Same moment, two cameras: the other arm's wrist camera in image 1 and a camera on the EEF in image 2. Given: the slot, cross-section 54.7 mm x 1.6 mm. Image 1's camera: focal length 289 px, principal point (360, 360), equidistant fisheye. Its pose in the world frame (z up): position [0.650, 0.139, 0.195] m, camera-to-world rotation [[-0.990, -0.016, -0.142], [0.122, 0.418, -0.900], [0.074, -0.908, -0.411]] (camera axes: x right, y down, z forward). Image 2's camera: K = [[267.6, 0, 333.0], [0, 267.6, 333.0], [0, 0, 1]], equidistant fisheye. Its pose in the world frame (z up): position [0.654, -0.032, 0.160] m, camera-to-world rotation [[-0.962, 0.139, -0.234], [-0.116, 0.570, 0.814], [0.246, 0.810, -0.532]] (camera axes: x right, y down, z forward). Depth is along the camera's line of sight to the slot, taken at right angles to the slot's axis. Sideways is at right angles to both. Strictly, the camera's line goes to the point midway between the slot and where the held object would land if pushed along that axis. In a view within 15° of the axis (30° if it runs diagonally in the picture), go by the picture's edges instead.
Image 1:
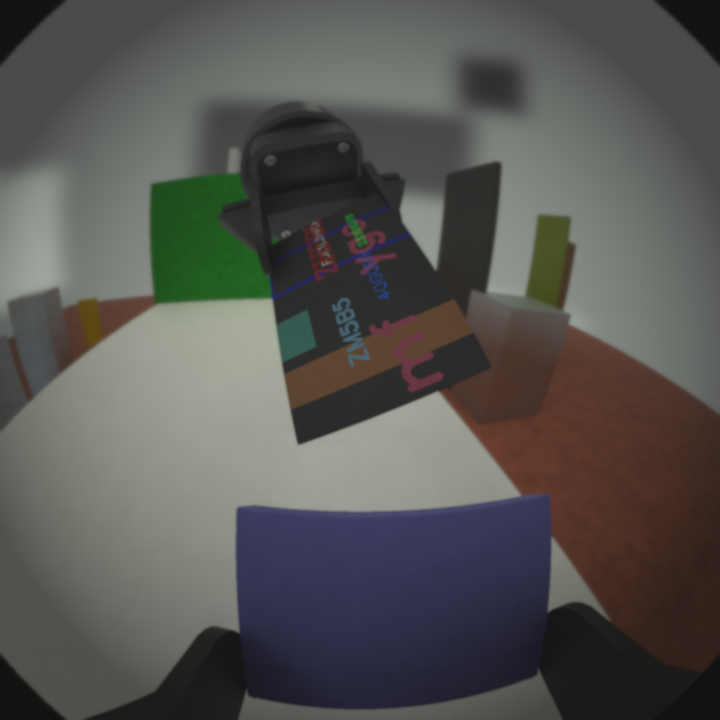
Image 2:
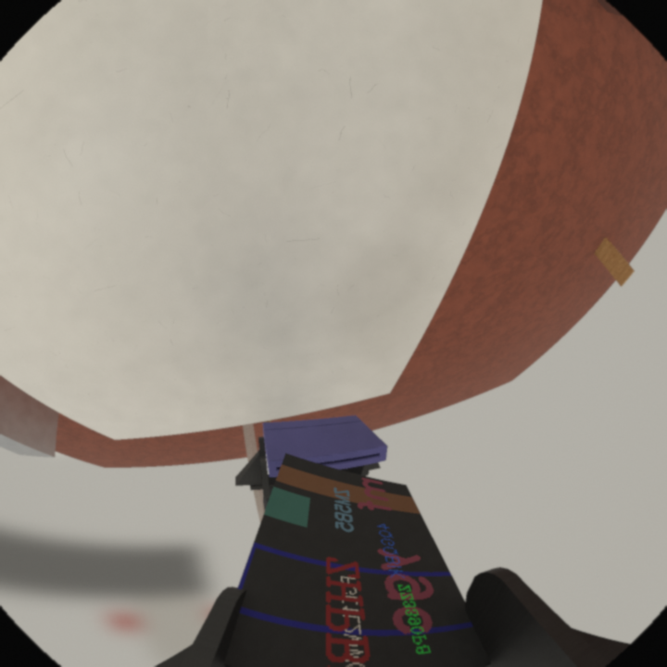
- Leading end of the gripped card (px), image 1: (392, 410)
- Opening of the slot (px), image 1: (400, 512)
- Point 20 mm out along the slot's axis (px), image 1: (398, 416)
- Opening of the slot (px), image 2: (331, 462)
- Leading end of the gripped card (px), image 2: (347, 472)
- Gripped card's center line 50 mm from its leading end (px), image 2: (359, 561)
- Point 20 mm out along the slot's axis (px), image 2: (344, 485)
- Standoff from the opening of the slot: 24.0 mm
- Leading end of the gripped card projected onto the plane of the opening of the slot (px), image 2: (331, 446)
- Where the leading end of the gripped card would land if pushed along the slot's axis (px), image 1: (394, 508)
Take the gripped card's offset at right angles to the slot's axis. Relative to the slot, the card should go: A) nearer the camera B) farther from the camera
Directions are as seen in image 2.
B
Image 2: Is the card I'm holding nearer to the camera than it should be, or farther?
It's nearer than it should be.
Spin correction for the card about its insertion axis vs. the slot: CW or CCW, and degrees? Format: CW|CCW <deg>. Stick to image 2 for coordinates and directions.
CCW 19
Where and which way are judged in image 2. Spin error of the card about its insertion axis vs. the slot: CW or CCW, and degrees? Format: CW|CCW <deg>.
CW 19
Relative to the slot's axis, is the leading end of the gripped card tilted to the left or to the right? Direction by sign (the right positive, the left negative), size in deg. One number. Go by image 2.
12
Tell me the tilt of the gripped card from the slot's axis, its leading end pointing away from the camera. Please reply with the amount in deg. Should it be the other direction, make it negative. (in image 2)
11
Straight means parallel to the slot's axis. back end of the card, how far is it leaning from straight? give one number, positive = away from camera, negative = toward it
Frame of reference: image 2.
-11°
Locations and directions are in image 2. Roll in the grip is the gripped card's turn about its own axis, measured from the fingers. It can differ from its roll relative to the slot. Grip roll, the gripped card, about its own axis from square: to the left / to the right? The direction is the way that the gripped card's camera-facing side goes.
Right
